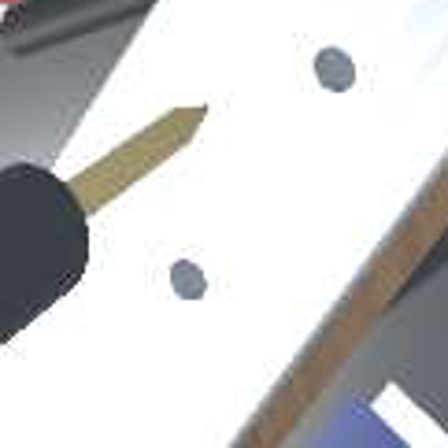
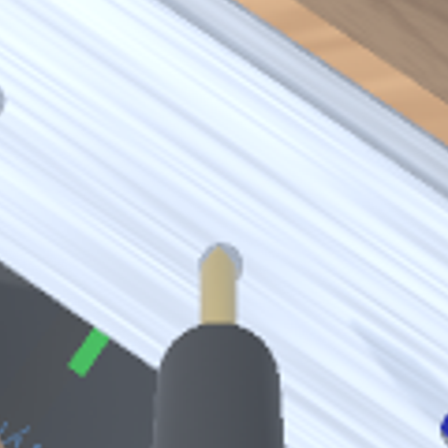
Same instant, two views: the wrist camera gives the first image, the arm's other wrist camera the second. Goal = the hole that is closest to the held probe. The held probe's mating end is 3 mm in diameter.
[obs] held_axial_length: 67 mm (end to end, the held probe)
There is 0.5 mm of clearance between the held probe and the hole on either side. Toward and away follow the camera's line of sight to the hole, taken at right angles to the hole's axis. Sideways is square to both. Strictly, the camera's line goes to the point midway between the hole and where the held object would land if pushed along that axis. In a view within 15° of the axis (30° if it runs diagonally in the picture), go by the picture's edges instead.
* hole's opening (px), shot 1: (334, 69)
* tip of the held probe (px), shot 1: (207, 106)
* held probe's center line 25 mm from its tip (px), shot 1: (14, 244)
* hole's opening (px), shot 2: (221, 264)
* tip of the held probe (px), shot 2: (218, 249)
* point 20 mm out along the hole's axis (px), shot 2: (211, 371)
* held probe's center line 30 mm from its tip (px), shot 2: (218, 434)
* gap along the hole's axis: 11.1 mm
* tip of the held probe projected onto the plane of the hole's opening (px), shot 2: (223, 198)
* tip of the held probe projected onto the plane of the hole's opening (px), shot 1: (270, 56)
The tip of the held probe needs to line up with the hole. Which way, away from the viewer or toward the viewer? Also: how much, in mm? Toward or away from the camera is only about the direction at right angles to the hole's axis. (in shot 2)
away, 6.1 mm
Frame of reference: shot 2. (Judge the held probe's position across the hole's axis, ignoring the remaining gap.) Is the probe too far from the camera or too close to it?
Too close to the camera, by 6.1 mm.
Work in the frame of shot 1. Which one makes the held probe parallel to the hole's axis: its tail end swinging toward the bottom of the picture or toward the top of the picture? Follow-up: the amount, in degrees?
down, 2°
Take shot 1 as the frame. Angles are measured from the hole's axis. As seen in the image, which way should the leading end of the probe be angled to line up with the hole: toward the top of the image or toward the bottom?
top
